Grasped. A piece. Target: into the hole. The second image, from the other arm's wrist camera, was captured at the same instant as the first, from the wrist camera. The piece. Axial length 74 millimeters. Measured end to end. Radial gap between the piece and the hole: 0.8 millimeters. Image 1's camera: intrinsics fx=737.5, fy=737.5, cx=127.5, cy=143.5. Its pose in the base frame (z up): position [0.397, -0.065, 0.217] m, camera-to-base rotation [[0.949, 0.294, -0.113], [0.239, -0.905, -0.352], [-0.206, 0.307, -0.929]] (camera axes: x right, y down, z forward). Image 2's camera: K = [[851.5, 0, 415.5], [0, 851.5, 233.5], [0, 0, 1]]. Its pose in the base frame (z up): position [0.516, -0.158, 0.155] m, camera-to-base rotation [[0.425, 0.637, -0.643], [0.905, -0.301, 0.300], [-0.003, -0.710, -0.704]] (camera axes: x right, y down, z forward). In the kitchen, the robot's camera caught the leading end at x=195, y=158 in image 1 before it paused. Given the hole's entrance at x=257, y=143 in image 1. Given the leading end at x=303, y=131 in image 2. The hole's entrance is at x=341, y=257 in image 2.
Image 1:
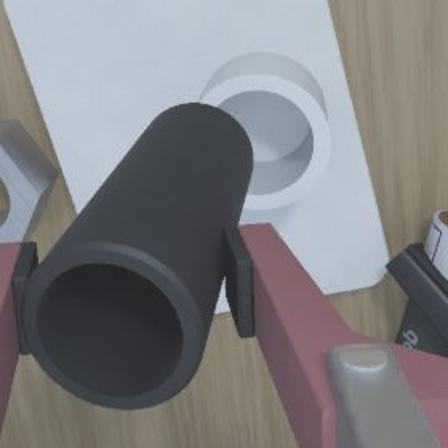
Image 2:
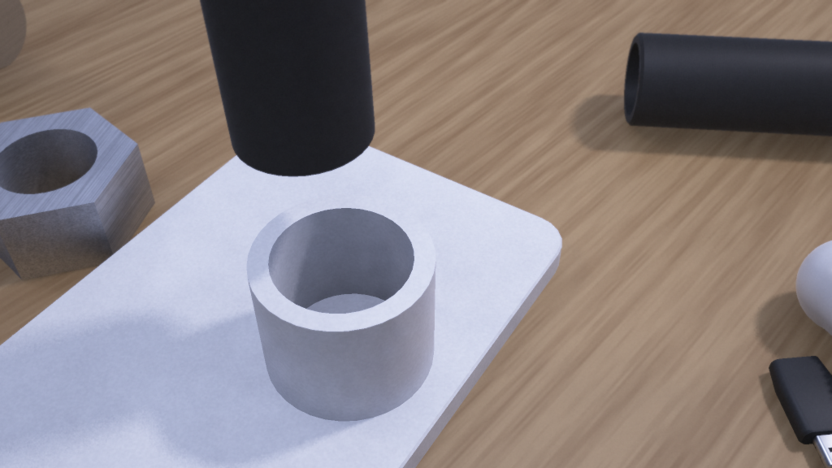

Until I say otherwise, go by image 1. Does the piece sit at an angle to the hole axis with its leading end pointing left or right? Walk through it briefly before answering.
Leading end at x=195, y=158
50 mm back along its center line: x=147, y=254
If it were straight, that would be at x=159, y=255
The difference has a component of 12.4 px left
At about 6.0 px/mm, that's 12.4 / 6.0 = 2.1 mm
Its rear end leans asin(2.1 / 50) = 2° that way, so its leading end points right
Answer: right

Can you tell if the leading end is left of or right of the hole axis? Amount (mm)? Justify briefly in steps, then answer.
Leading end at x=195, y=158, hole at x=257, y=143
Gap along the axis ≈ 21.4 mm
Pushed straight in, it lands at x=205, y=131
Its miss has a component of 52.8 px left
Scale that way ≈ 3.95 px/mm
Offset = 52.8 / 3.95 = 13.4 mm
Answer: 13.4 mm left

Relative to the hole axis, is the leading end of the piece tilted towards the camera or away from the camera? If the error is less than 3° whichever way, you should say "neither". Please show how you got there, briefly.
If it were straight, the piece would be seen about 20° from end-on
It's seen about 21° from end-on
Its rear end leans 21 - 20 = 1° away from the camera, so its leading end points towards the camera
Answer: neither
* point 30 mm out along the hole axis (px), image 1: x=251, y=186
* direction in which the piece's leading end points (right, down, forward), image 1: [0.25, -0.30, 0.92]
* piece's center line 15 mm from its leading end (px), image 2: x=293, y=60
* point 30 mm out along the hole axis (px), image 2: x=330, y=134
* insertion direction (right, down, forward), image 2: [0.00, 0.71, 0.70]
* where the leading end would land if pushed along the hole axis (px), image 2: x=313, y=215

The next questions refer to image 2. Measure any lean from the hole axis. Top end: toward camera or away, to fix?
toward

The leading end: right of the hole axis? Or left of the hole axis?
left

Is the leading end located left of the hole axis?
yes
